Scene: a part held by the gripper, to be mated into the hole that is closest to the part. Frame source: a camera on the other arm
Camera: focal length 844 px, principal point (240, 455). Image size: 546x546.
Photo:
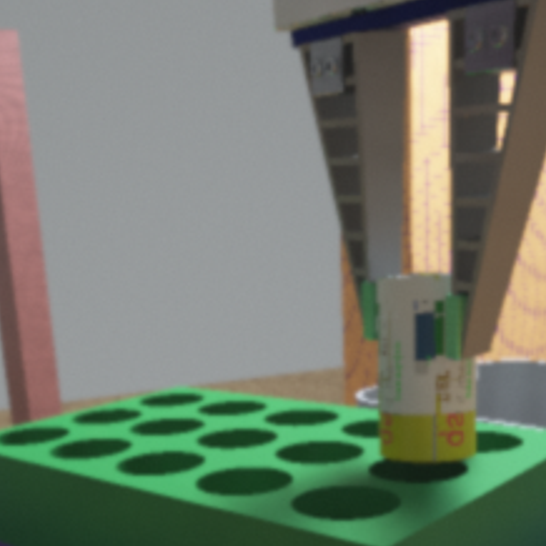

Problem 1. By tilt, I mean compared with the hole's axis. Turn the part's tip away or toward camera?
away
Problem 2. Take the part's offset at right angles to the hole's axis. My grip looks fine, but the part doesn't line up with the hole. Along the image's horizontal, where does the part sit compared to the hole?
To the right of it.
